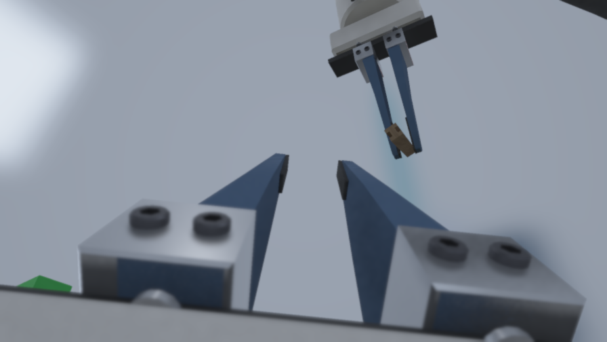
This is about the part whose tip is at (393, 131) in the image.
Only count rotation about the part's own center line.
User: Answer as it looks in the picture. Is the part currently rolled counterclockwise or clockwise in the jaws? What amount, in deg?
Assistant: 17 deg counterclockwise

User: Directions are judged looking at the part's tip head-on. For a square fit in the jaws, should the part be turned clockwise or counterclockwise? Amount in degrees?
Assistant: 17 deg clockwise
